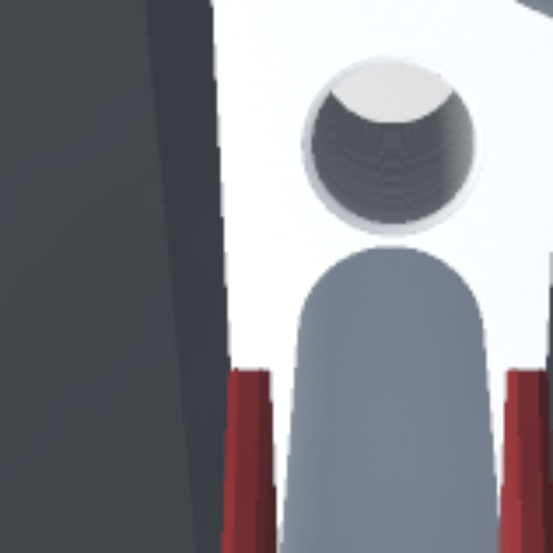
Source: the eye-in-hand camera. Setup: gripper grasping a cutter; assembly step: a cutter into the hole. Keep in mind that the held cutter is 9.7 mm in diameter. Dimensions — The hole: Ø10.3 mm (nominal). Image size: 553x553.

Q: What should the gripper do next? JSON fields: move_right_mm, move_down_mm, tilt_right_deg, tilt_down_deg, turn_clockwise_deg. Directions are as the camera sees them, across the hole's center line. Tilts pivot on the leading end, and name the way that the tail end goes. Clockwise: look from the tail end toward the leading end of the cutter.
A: {"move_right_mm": 0.2, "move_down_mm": 0.1, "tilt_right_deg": 0, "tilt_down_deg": 0, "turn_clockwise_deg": 0}
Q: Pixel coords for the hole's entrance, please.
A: (393, 146)
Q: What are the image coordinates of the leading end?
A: (390, 331)
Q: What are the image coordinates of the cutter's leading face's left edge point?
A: (316, 331)
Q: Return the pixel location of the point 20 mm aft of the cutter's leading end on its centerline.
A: (391, 457)
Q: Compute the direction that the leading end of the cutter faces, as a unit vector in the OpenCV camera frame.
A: [0.00, -0.43, 0.90]
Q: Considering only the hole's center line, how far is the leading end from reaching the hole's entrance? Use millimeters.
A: Hard to tell when looking along the axis: about 36 to 60 mm. A side view would settle it.
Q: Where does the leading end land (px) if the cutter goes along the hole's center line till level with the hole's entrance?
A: (389, 145)
